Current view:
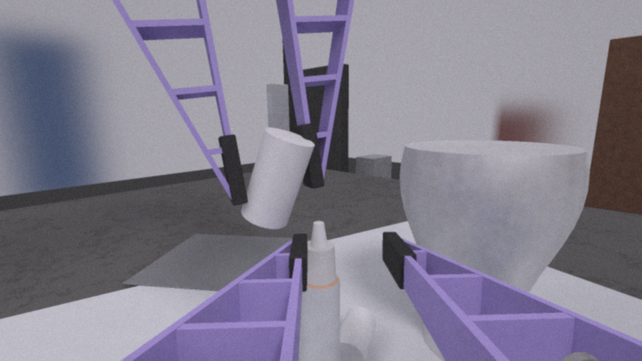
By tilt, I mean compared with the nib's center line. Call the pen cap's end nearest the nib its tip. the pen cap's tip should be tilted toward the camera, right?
yes
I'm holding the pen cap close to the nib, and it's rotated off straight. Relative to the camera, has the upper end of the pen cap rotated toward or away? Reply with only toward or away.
toward
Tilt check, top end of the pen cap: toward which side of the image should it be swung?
Left
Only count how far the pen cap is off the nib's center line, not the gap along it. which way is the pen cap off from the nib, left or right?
left
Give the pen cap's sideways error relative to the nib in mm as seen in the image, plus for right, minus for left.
-22.1 mm
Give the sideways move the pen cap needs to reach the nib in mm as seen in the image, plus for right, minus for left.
+22.1 mm
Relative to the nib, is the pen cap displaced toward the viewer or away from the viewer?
Toward the viewer
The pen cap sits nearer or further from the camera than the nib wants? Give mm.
Nearer, 5.3 mm.
